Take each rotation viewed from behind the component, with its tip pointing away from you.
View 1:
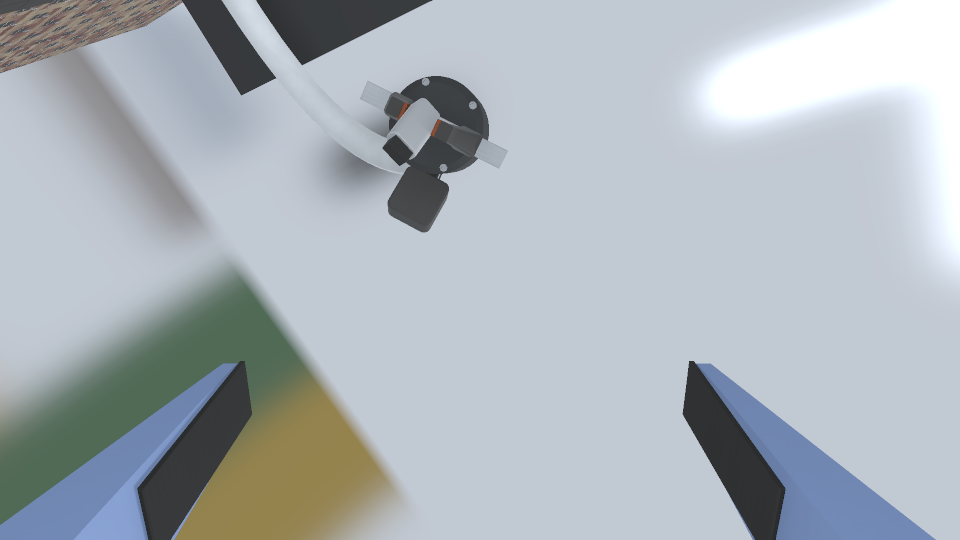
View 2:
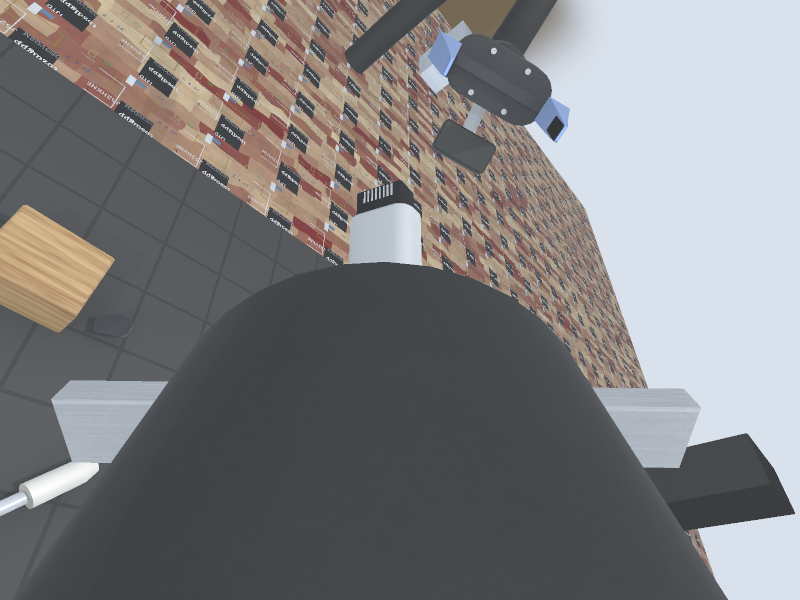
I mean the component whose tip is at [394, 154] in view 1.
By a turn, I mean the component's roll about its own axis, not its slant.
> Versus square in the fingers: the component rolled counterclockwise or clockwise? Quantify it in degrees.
30° counterclockwise

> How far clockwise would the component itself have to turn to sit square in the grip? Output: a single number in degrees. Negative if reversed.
30
